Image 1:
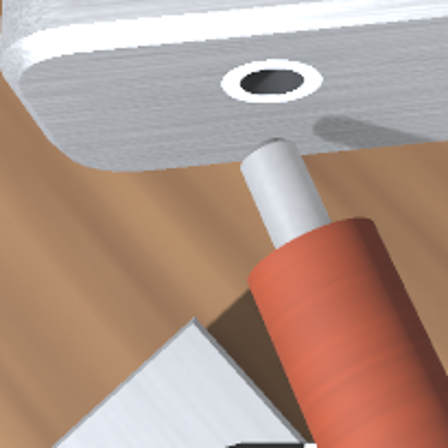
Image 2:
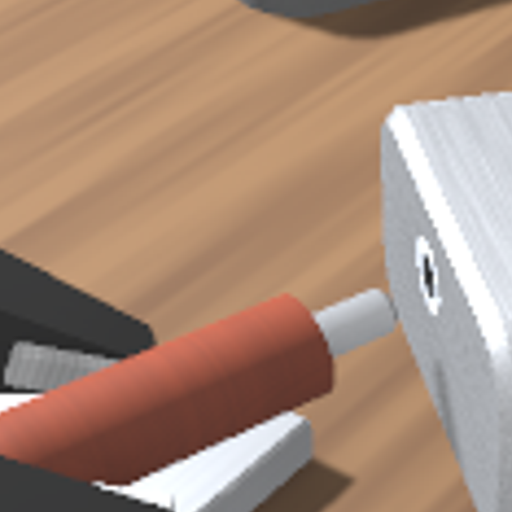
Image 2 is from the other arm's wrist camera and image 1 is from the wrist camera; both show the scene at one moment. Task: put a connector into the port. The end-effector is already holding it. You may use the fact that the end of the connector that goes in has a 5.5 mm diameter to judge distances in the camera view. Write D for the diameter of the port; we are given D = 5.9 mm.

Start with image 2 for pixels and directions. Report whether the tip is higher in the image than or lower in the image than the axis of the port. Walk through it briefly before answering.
Tip at [388, 307], port at [428, 275]
Gap along the axis ≈ 4.4 mm
Pushed straight in, it lands at [425, 301]
Its miss has a component of 24.9 px toward the bottom of the picture
Scale that way ≈ 8.67 px/mm
Offset = 24.9 / 8.67 = 2.9 mm
Final answer: Lower

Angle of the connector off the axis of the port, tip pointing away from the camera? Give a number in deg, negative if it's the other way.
+15

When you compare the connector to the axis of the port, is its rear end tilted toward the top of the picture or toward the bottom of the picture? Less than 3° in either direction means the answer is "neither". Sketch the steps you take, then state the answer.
Tip at [388, 307]
30 mm back along its center line: [149, 412]
If it were straight, that would be at [116, 353]
The difference has a component of 62.3 px toward the bottom of the picture
At about 9.25 px/mm, that's 62.3 / 9.25 = 6.7 mm
Its rear end leans asin(6.7 / 30) = 13° that way, so its tip points toward the top of the picture
Final answer: Down

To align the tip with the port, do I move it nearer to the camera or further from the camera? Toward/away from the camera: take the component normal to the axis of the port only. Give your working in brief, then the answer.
Image 2: tip at [388, 307], port at [428, 275]
Image 1: tip at [264, 149], port at [272, 82]
Let g be the gap along the axis, d the offset away from image 2's camera, and s the offset downward in image 2
s ≈ 2.9 mm
In image 2 it looks 5.2 mm out along the axis: 0.98 g + 0.19 d = 5.2
In image 1 it looks -1.0 mm across the axis (right is positive): -0.7 d + 0.72 s = -1.0
Solving: g = 4.5 mm, d = 4.4 mm
Final answer: Nearer
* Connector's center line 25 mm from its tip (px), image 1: [378, 400]
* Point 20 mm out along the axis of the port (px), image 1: [283, 300]
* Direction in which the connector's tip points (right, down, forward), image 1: [-0.44, -0.79, 0.43]
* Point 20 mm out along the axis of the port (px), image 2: [249, 305]
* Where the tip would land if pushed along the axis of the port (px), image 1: [262, 105]
